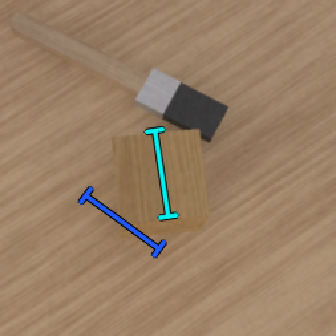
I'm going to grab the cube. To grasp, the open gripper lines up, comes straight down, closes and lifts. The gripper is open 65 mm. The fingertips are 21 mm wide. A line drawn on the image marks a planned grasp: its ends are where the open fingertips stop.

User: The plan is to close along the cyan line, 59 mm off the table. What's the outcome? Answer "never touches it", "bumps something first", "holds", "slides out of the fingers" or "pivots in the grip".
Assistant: bumps something first
